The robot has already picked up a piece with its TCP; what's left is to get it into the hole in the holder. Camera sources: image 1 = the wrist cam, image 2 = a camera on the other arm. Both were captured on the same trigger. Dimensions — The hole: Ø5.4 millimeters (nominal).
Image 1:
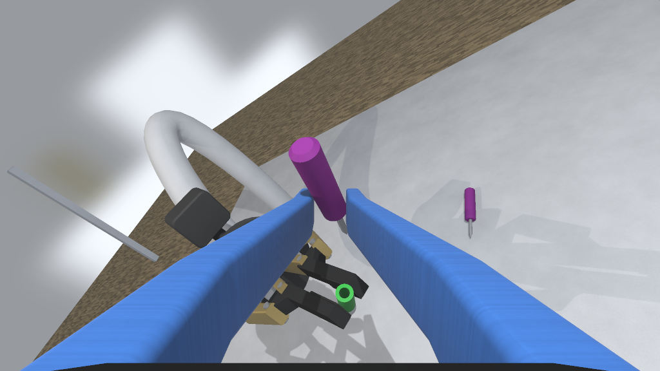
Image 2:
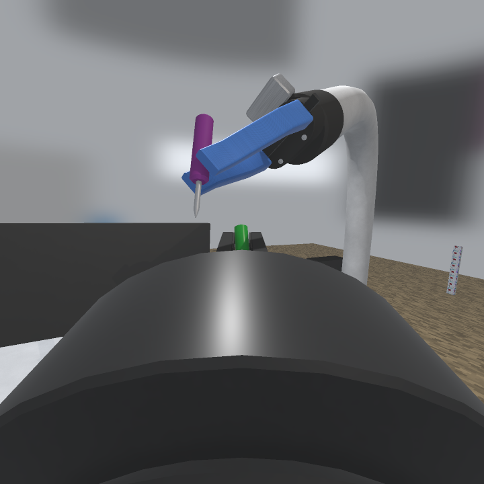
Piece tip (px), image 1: (346, 234)
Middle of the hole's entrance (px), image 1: (344, 292)
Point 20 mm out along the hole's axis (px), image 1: (340, 278)
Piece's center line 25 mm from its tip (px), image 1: (335, 211)
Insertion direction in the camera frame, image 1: [0.12, 0.59, 0.80]
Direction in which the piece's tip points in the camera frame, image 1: [0.27, 0.56, 0.78]
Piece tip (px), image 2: (195, 217)
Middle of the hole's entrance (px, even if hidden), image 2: (240, 227)
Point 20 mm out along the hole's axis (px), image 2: (239, 202)
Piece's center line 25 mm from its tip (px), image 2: (198, 181)
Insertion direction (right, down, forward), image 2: [0.06, 0.92, -0.39]
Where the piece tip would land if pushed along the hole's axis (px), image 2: (195, 218)
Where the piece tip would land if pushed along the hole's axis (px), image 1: (347, 234)
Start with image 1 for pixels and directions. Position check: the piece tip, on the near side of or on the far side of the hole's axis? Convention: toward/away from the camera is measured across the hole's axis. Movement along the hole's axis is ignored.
Far side
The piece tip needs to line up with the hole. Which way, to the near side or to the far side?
Near side
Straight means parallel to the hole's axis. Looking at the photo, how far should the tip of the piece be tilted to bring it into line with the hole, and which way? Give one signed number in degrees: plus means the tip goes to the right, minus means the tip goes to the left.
-8.7°
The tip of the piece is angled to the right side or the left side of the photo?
It is angled to the right side.
